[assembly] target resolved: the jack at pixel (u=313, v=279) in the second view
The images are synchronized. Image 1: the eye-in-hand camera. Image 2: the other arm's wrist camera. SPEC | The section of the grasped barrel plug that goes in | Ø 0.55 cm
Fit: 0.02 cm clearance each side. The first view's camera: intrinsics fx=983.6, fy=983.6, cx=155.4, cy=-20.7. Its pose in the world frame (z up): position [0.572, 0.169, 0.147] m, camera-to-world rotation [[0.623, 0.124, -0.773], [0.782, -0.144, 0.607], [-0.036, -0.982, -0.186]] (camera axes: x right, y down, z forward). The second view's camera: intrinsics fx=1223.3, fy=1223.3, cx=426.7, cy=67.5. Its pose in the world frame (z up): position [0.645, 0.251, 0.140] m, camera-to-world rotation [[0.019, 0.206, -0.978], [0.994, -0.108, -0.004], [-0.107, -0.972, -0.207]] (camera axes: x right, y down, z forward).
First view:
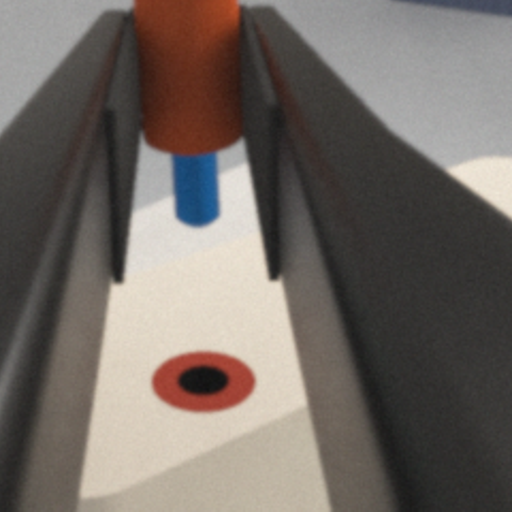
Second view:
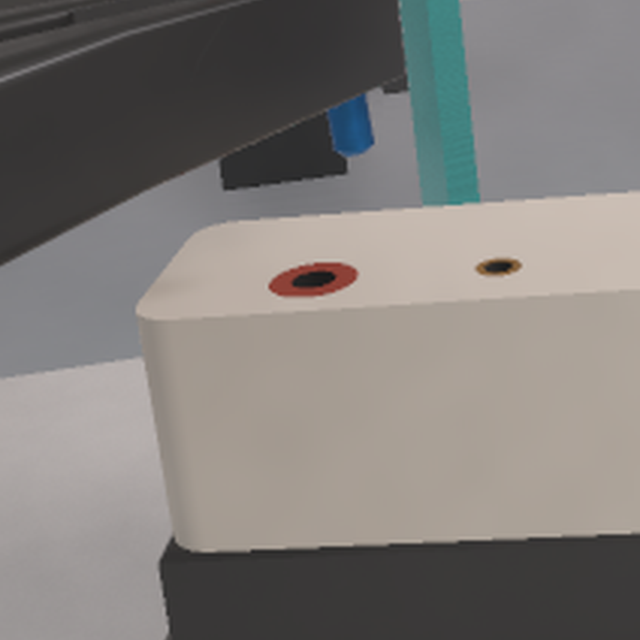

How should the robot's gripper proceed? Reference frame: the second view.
Tilt the grasped barrel plug's tail end 3° to the right, pivoting on its lower end. Move the grasped barrel plug 0.8 cm to the left and 0.7 cm toward the viewer. Then slide it straight in.
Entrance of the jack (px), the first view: x=203, y=380
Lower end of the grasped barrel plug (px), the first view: x=198, y=220
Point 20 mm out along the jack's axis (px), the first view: x=198, y=211
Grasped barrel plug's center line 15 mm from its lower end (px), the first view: x=191, y=101
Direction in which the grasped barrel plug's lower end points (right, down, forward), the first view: [0.06, 0.97, 0.24]
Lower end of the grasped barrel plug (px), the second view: x=355, y=151
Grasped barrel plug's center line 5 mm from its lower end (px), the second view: x=348, y=115
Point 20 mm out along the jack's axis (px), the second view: x=293, y=130
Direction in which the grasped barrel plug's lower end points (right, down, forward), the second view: [0.16, 0.96, 0.24]
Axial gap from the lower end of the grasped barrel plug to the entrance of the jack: 1.4 cm
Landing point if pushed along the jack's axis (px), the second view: x=367, y=251
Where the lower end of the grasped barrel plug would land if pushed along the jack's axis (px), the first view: x=201, y=329
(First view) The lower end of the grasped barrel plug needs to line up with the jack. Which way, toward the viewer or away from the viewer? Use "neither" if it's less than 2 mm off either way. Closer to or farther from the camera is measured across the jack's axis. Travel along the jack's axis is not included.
Toward
